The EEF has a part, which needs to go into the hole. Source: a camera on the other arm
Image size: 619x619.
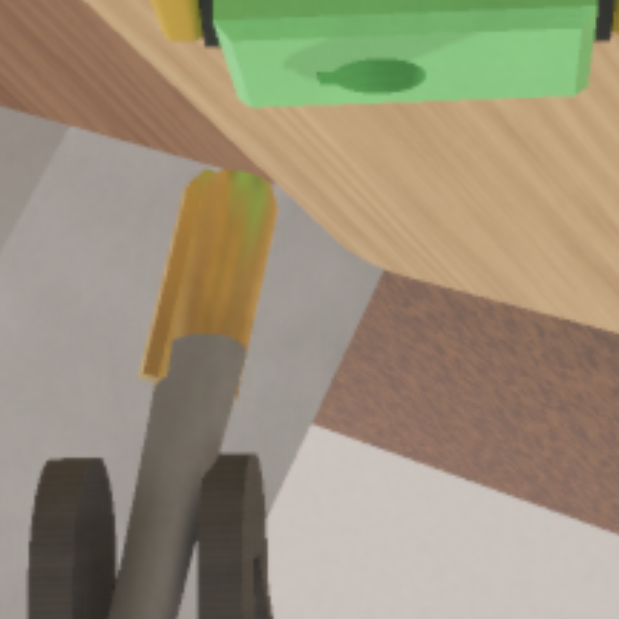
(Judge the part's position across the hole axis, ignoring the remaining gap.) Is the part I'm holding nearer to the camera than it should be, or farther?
It's farther than it should be.
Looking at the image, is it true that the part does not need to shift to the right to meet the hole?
No
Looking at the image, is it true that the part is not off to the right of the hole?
Yes
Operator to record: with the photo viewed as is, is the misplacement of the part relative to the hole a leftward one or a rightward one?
Leftward
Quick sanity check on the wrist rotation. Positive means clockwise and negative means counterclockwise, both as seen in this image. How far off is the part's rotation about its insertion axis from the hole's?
23°
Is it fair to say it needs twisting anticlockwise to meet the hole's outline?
Yes
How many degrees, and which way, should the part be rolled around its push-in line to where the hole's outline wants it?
23° counterclockwise.
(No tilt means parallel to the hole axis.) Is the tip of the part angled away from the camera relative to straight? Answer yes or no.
yes
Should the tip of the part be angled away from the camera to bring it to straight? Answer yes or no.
no
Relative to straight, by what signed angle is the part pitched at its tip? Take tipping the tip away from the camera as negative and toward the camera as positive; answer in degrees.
-2°
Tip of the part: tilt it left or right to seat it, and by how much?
Left by 12°
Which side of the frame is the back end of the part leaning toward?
Left
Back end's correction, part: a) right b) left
a
